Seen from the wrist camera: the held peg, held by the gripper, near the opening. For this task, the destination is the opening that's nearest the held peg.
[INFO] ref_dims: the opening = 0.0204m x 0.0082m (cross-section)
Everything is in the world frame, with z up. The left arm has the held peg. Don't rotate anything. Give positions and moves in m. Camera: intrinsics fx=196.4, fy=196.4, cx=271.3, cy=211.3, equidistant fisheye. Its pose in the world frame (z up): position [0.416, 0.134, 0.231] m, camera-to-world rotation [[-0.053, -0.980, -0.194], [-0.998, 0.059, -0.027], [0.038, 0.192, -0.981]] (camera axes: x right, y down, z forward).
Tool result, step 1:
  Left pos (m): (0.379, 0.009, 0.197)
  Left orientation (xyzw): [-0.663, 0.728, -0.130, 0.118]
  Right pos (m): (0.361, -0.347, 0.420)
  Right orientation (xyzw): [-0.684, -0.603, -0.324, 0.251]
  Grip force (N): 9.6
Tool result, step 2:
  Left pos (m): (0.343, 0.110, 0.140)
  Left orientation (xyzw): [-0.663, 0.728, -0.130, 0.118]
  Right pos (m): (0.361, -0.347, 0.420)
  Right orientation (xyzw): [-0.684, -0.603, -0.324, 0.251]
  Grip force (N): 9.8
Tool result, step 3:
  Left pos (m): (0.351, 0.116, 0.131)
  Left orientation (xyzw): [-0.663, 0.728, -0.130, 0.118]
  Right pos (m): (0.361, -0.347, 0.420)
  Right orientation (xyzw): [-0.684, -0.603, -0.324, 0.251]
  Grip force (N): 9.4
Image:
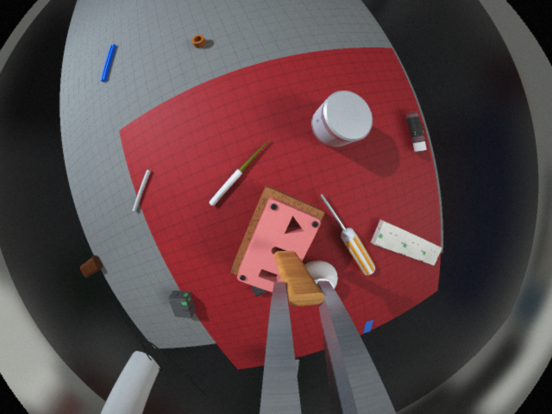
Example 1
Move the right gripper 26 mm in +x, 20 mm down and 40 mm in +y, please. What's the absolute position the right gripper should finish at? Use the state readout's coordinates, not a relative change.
(0.387, -0.307, 0.400)

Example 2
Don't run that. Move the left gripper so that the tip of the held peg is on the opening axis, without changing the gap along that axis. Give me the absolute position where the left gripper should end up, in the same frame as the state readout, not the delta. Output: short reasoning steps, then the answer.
Now at (0.351, 0.116, 0.131)
Move by (-0.005, 0.002, 0.000)
x: 0.351 - 0.005 = 0.346
y: 0.116 + 0.002 = 0.118
z: 0.131 + 0.000 = 0.131
Answer: (0.346, 0.118, 0.131)
